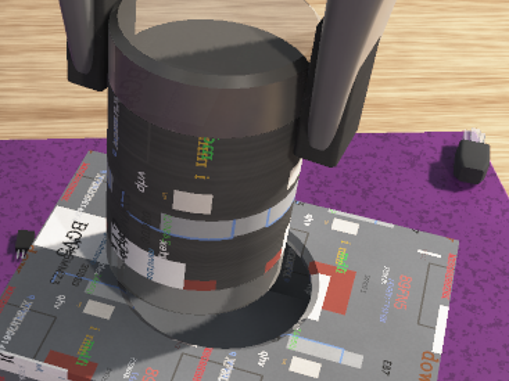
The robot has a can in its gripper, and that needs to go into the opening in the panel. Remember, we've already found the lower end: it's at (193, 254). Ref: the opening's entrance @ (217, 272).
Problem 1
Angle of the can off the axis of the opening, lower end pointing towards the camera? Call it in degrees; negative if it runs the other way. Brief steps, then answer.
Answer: Lower end at (193, 254)
50 mm back along its center line: (208, 114)
If it were straight, that would be at (208, 115)
The difference has a component of 0.9 px away from the camera
At about 2.36 px/mm, that's 0.9 / 2.36 = 0.4 mm
Its rear end leans asin(0.4 / 50) = 0° that way
Answer: 0

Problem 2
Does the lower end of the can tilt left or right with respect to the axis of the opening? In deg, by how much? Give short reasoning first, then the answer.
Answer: Lower end at (193, 254)
50 mm back along its center line: (208, 114)
If it were straight, that would be at (208, 115)
The difference has a component of 0.7 px left
At about 3.92 px/mm, that's 0.7 / 3.92 = 0.2 mm
Its rear end leans asin(0.2 / 50) = 0° that way
Answer: 0°

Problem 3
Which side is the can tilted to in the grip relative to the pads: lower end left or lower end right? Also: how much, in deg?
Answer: 0°

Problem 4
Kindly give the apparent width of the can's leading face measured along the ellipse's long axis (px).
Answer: 161

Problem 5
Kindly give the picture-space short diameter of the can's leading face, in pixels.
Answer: 112

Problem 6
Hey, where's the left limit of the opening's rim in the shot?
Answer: (124, 261)

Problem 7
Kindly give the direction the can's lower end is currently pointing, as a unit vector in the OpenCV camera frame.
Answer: [-0.03, 0.69, 0.72]

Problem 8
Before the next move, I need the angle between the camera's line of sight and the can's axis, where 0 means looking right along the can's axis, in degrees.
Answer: 46

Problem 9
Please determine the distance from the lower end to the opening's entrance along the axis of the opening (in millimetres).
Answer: 7.9

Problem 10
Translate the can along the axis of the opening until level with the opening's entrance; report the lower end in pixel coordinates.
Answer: (191, 273)
